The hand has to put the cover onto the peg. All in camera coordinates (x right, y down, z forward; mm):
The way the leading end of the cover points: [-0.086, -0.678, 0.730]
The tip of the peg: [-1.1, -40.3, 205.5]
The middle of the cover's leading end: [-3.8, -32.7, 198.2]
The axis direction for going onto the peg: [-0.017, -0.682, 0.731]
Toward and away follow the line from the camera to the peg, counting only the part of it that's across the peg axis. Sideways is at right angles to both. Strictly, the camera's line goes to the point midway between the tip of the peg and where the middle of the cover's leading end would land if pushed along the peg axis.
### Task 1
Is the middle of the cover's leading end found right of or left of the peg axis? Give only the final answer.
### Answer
Left
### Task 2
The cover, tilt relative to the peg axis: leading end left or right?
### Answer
Left
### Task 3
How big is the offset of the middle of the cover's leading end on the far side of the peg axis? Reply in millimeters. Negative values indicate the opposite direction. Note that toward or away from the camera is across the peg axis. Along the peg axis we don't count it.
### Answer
+0.5
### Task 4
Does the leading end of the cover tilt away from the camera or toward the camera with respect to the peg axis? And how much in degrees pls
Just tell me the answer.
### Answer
0.1° away
